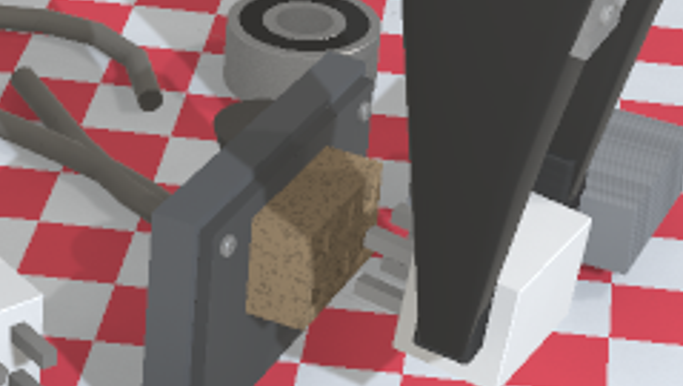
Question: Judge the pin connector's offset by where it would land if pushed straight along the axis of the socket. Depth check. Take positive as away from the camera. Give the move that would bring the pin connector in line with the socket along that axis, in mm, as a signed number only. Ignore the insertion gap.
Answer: +7.8

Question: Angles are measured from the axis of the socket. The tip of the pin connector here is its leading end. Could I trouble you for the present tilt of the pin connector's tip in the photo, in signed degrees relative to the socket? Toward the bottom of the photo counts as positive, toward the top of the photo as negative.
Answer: -6°

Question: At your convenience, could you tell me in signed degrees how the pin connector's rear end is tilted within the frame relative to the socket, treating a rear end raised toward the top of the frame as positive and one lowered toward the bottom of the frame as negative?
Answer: -6°

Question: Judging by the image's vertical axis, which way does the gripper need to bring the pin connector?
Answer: Down

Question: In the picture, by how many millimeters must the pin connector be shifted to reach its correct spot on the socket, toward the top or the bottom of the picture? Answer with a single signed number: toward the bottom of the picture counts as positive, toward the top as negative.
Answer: +4.7 mm
